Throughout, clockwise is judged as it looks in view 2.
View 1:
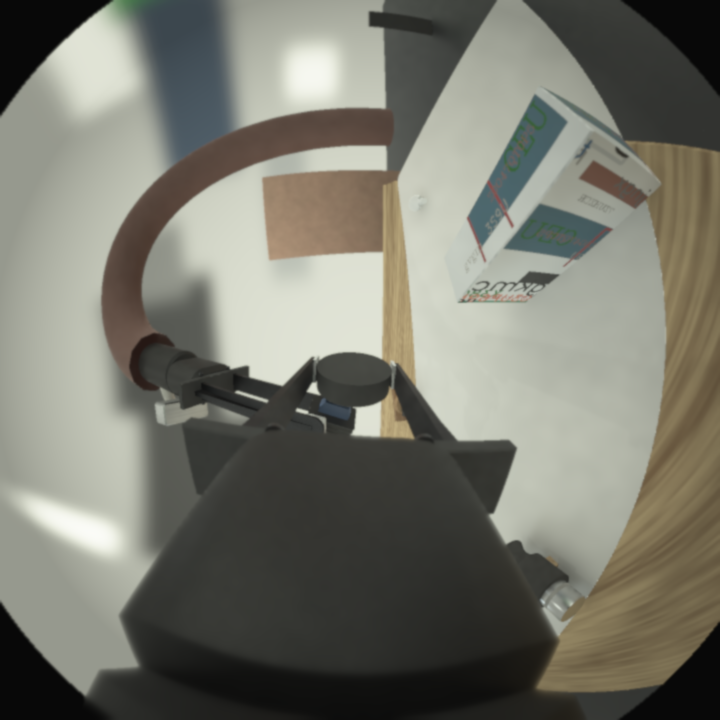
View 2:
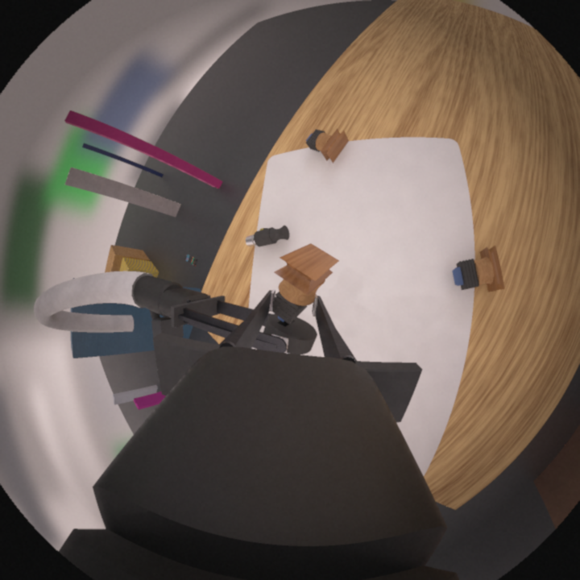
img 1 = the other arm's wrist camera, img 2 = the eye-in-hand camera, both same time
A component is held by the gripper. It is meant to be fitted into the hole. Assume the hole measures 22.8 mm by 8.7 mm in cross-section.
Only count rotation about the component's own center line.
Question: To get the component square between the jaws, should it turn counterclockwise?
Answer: yes
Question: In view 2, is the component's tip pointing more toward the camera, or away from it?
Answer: away
